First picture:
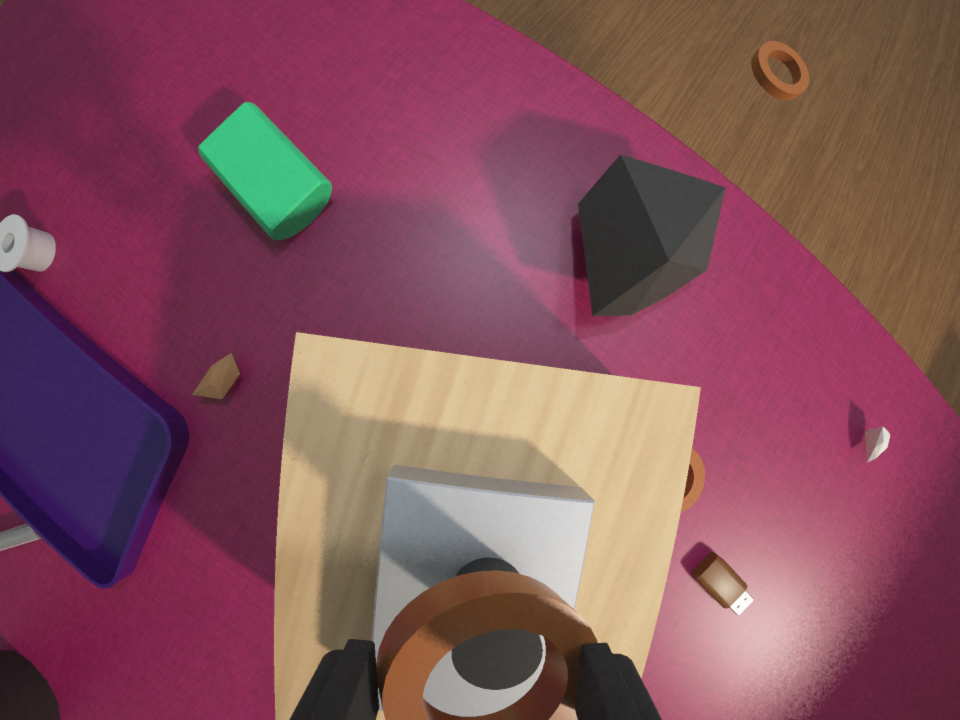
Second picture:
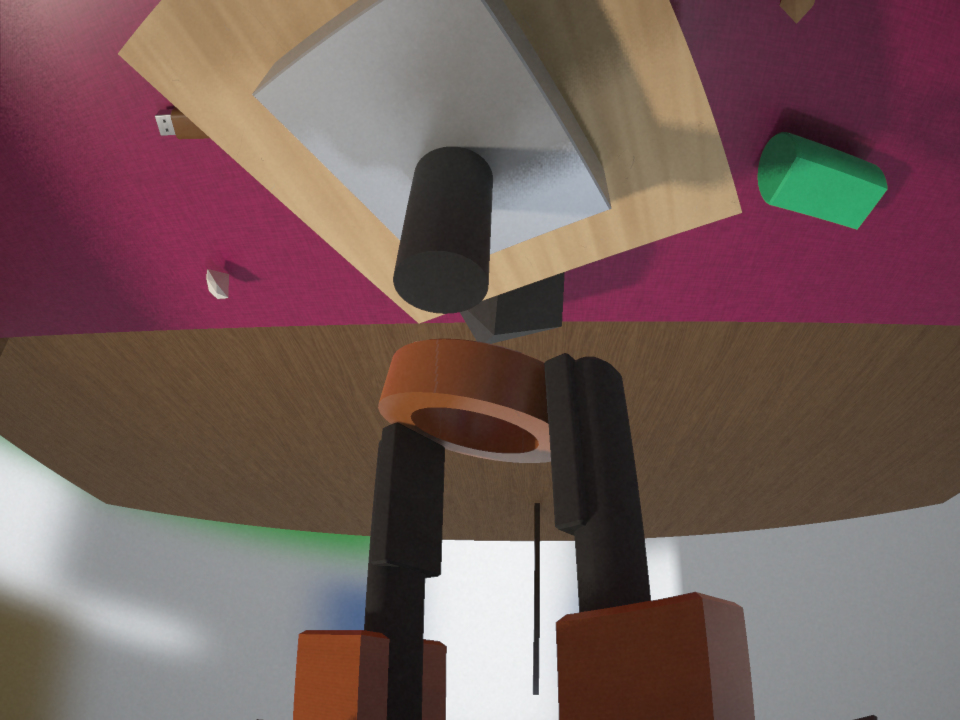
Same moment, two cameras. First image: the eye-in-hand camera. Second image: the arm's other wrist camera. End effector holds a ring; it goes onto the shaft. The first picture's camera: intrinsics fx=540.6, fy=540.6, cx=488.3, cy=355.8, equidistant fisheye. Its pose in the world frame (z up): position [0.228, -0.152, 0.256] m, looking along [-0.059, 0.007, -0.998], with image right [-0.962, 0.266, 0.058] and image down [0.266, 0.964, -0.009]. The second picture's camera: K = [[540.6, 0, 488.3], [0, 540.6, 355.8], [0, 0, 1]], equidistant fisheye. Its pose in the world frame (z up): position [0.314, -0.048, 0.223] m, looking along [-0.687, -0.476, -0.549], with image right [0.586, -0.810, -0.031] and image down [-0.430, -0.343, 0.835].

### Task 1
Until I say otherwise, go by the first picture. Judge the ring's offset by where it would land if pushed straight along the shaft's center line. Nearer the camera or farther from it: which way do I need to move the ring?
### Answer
Farther from it.

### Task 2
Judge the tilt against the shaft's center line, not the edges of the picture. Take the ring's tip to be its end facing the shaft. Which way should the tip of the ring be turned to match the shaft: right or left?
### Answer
Right

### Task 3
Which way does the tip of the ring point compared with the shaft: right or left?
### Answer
Left
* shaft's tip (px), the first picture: [497, 654]
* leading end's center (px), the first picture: [481, 663]
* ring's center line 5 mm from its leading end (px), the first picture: [489, 677]
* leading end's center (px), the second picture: [485, 384]
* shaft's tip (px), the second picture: [440, 284]
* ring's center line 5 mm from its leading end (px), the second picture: [479, 408]
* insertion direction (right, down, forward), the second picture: [0.03, -0.84, 0.55]
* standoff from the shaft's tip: 21 mm
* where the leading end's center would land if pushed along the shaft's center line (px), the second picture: [488, 301]
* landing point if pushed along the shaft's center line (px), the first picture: [476, 613]
